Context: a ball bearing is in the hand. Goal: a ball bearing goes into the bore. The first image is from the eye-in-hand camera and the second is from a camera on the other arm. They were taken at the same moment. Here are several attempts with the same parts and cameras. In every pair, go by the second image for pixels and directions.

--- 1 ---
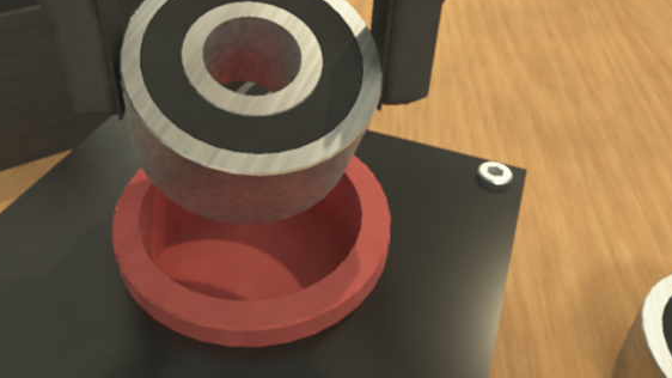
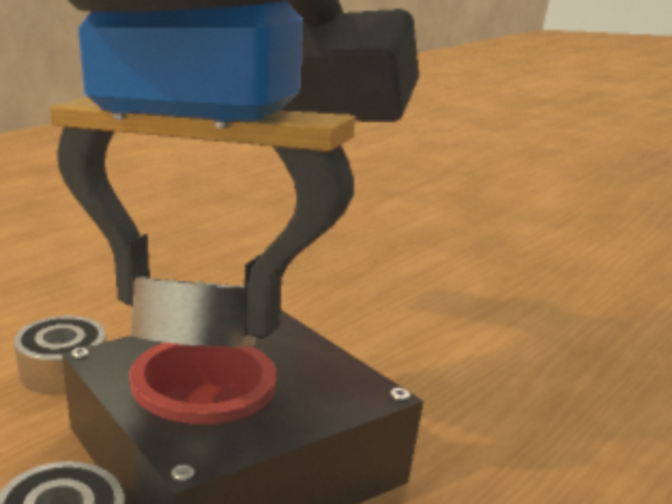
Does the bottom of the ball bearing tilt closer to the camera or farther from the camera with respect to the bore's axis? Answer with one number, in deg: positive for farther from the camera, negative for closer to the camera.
-23
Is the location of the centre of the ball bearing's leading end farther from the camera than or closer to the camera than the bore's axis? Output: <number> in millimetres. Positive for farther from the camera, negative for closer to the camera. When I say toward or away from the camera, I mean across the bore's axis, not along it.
-5.7
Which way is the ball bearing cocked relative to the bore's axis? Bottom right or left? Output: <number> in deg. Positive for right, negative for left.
-5
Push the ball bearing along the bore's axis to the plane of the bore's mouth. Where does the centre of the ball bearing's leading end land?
[192, 379]
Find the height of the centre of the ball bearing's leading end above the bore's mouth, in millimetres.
15.9 mm

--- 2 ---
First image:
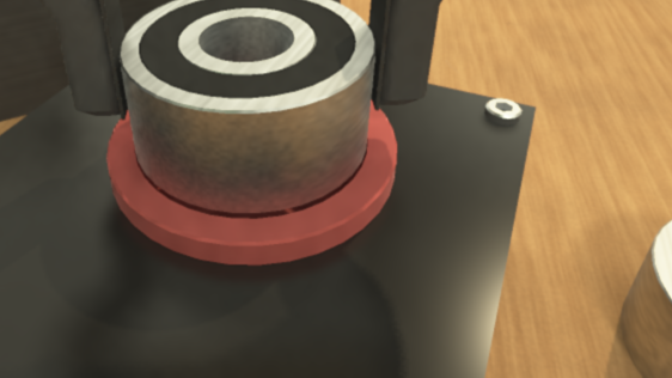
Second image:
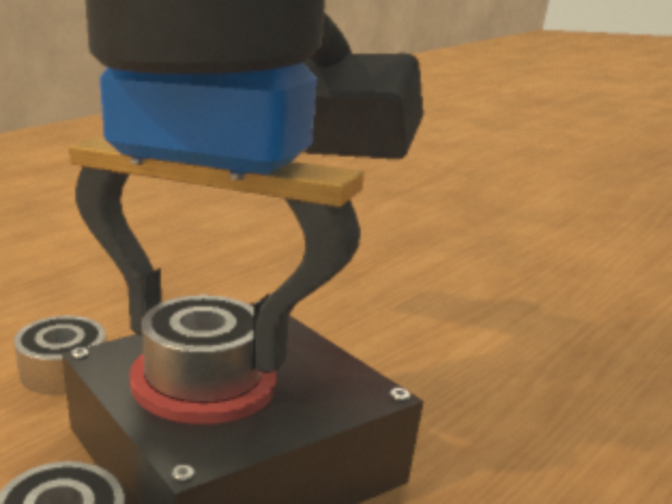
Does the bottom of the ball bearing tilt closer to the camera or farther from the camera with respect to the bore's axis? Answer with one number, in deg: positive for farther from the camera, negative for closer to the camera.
0
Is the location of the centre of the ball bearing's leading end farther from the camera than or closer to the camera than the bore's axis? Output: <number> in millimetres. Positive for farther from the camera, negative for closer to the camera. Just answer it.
0.0
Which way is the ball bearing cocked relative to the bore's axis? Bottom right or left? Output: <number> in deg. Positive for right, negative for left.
0
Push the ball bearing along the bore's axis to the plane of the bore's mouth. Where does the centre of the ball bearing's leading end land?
[202, 370]
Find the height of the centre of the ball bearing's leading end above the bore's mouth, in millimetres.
1.0 mm

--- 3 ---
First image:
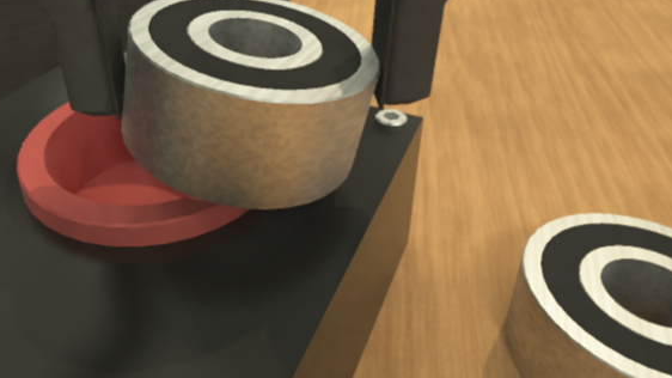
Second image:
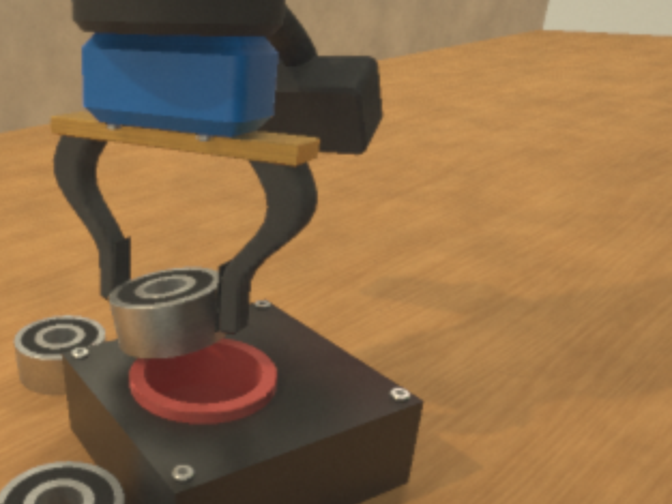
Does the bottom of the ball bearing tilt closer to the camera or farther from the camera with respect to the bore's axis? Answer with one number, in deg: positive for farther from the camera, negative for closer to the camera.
-6
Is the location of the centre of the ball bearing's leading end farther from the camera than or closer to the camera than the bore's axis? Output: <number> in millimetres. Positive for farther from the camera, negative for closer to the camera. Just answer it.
16.4
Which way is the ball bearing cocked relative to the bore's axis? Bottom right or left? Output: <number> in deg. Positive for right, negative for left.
9
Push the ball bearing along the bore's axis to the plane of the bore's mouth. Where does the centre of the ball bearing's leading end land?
[174, 348]
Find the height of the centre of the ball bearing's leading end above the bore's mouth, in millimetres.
5.9 mm

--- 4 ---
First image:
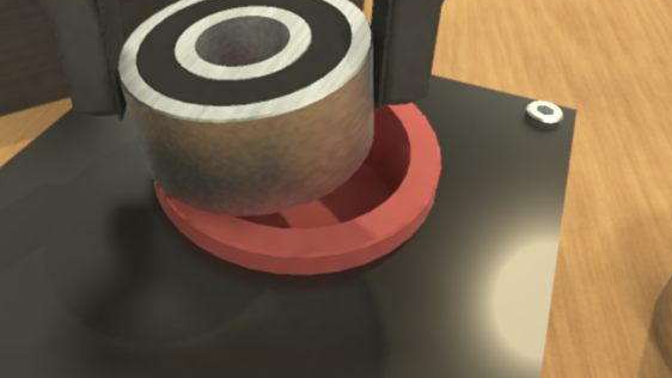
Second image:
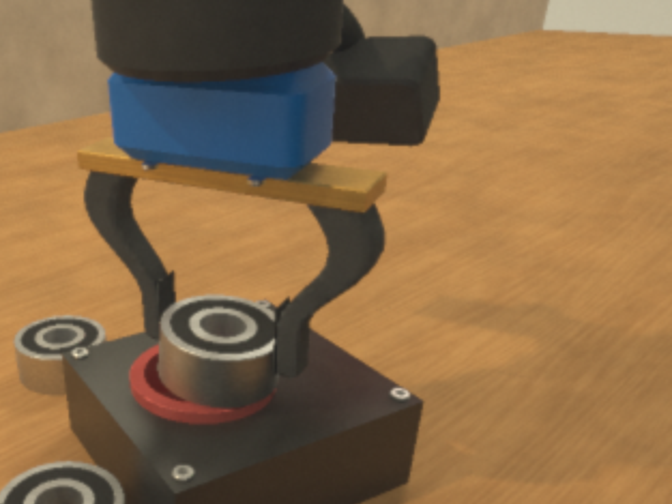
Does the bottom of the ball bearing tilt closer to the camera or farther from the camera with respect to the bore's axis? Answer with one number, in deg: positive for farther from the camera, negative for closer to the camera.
3
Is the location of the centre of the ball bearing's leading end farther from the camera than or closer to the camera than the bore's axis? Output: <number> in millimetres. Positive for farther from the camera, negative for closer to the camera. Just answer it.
-3.7
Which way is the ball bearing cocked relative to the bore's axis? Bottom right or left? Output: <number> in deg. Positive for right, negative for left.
-4
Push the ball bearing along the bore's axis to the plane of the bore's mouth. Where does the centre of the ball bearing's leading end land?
[217, 376]
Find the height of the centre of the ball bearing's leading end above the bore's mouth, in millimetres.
2.2 mm

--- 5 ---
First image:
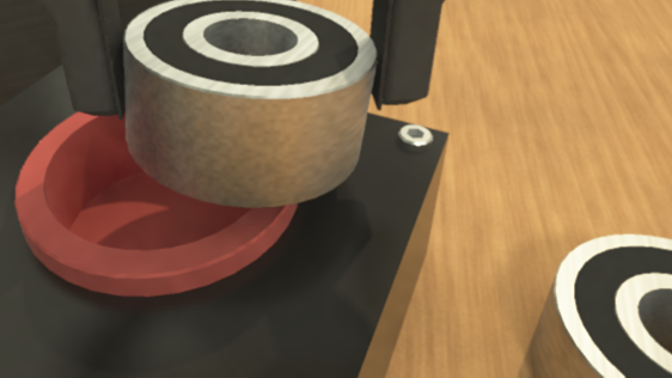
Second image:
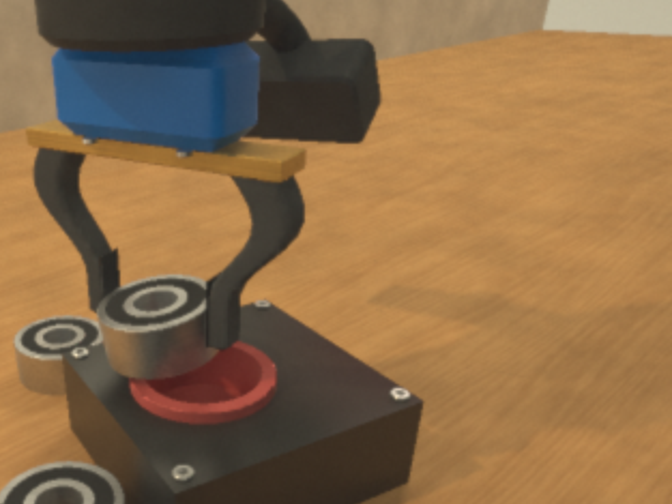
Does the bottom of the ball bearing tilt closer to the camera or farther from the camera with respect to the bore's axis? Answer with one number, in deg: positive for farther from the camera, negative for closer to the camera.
1
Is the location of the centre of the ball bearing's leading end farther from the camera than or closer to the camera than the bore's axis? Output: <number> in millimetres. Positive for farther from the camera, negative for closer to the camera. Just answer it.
7.7
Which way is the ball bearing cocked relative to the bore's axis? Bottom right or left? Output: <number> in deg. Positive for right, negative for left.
8
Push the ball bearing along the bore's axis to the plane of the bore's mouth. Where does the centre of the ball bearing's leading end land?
[164, 360]
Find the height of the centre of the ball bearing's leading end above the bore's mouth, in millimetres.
5.5 mm

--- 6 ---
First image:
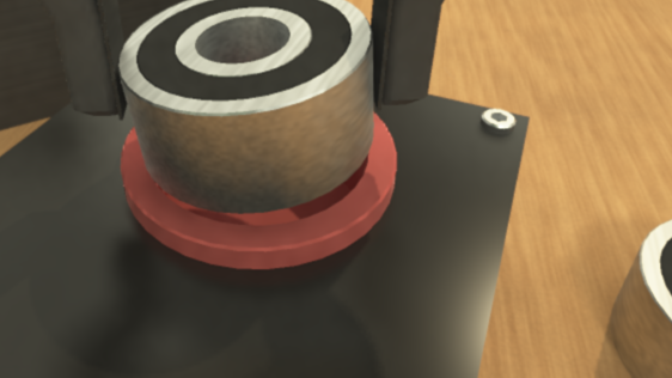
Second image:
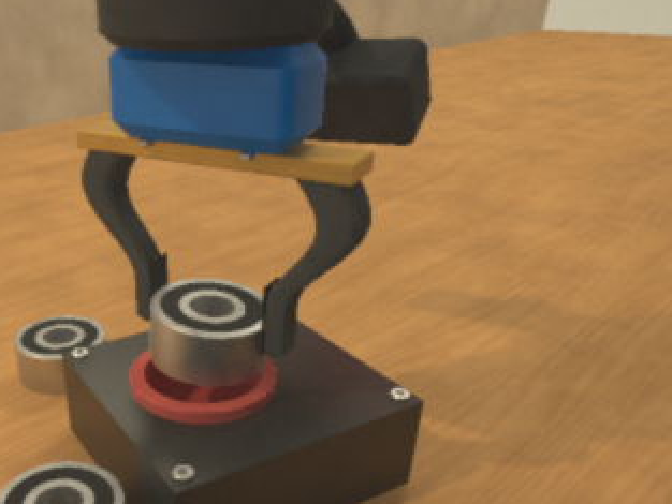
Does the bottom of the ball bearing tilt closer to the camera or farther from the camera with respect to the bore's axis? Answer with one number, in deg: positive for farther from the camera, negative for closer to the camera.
3
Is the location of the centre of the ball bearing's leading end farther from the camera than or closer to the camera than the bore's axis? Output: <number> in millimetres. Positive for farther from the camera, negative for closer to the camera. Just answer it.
2.6
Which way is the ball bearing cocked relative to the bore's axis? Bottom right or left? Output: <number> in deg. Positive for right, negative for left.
-5
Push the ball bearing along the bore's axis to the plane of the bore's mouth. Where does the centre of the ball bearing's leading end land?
[207, 367]
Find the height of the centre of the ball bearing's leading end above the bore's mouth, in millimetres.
5.8 mm
